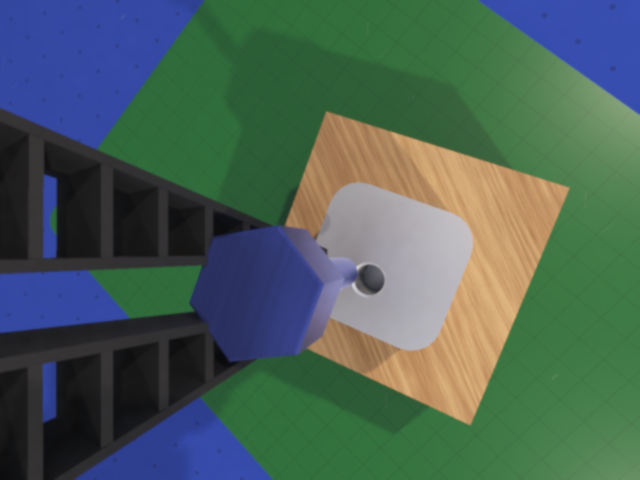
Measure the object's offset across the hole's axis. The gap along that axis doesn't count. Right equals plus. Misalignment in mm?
-6.7 mm

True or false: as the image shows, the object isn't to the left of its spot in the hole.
False

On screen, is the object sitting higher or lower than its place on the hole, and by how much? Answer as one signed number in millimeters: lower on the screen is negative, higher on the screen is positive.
+3.9 mm

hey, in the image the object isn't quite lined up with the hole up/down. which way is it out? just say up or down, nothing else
up
